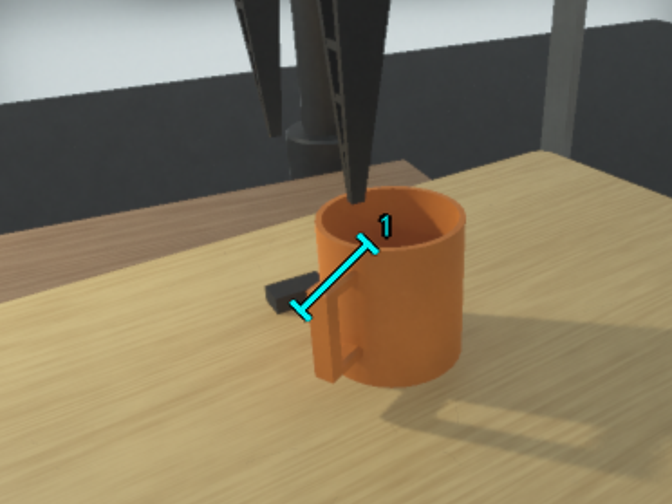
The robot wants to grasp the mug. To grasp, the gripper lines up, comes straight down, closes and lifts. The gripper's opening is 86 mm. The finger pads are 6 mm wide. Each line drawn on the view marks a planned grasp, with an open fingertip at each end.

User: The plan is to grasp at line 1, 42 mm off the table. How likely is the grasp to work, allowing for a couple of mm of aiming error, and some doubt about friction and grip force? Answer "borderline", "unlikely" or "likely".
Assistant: unlikely
